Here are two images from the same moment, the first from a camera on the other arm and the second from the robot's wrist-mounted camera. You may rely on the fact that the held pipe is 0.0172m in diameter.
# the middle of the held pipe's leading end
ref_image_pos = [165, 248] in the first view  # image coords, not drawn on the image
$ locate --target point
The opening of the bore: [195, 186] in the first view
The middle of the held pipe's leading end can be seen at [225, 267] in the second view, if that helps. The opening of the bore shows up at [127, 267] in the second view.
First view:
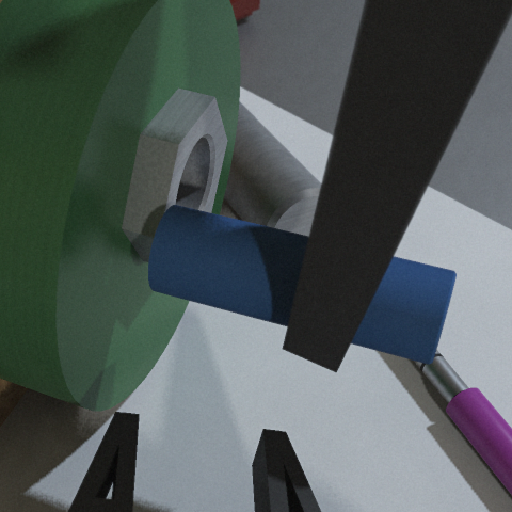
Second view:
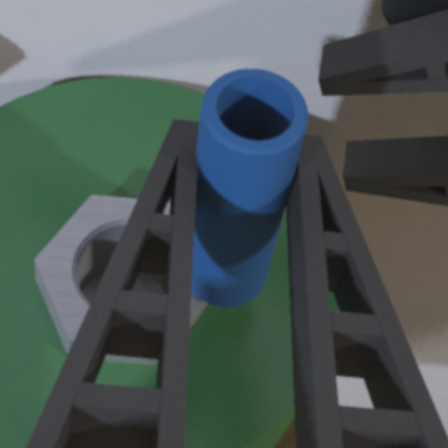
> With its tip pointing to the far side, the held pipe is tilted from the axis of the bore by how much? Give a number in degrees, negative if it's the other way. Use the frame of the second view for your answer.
1
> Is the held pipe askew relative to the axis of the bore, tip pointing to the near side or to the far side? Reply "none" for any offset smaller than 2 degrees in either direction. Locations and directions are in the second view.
none
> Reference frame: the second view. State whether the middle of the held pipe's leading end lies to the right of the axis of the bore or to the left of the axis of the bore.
right
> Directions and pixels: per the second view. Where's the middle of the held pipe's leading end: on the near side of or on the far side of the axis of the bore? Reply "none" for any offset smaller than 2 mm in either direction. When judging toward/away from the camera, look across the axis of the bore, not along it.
far side
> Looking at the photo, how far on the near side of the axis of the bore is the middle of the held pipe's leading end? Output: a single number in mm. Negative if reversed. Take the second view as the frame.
-2.6
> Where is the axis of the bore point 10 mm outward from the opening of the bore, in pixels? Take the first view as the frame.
[240, 198]
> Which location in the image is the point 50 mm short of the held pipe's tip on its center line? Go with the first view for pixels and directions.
[424, 313]
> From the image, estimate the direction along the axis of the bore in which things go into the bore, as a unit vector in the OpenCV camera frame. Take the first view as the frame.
[-0.92, -0.29, 0.26]
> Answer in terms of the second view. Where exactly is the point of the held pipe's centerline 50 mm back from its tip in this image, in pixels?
[253, 120]
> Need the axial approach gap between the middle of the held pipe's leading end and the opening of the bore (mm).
1.8 mm
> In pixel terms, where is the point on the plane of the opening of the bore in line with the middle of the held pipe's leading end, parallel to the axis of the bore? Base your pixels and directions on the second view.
[224, 271]
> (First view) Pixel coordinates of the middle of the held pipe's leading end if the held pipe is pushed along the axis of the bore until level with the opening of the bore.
[157, 245]
